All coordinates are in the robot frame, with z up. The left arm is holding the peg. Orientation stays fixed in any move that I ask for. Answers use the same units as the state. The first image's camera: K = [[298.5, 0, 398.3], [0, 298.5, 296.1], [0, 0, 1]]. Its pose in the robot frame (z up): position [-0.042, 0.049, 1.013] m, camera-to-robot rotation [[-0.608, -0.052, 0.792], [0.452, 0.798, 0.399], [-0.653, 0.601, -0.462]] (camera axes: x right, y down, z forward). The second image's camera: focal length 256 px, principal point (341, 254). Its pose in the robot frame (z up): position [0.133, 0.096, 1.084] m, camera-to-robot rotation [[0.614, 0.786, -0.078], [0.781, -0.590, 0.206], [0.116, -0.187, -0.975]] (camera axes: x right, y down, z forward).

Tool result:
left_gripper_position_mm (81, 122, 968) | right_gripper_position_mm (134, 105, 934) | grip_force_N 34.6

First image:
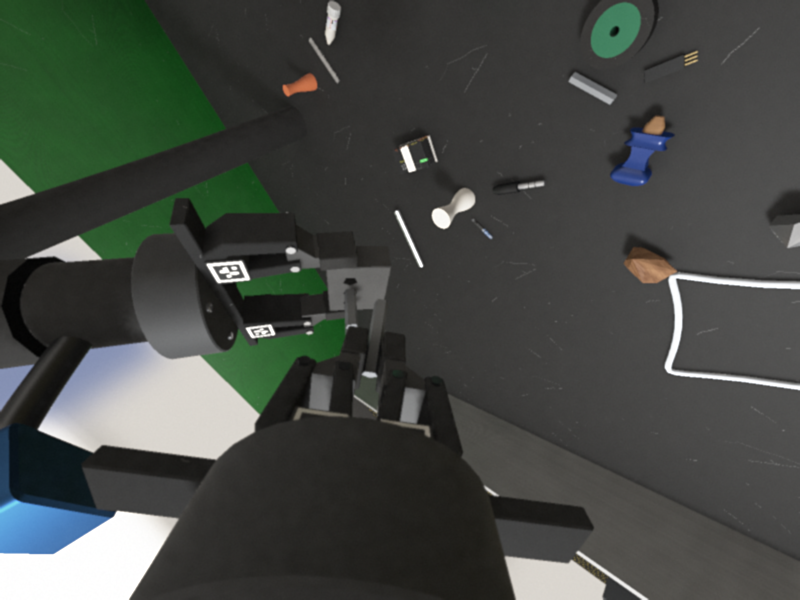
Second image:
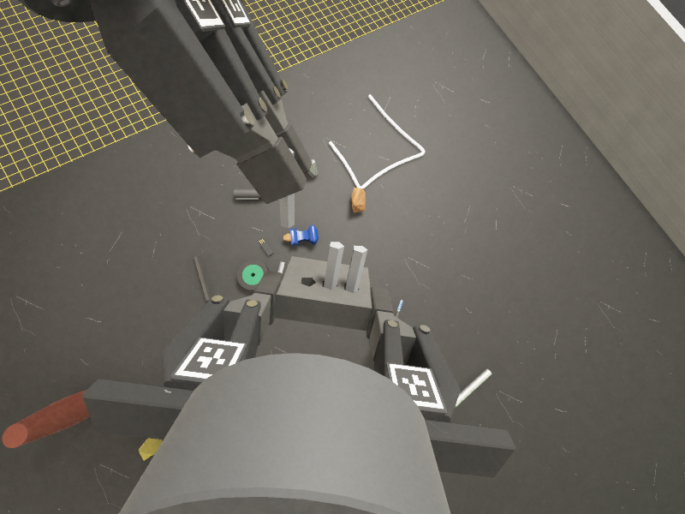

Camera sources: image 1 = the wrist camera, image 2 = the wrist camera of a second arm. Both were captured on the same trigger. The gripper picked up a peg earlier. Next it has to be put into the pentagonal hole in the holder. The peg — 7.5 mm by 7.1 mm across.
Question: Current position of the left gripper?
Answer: (81, 122, 968)
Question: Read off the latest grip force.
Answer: 34.6 N
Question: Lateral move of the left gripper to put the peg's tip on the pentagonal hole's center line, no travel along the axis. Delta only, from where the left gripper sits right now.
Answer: (18, 4, 12)
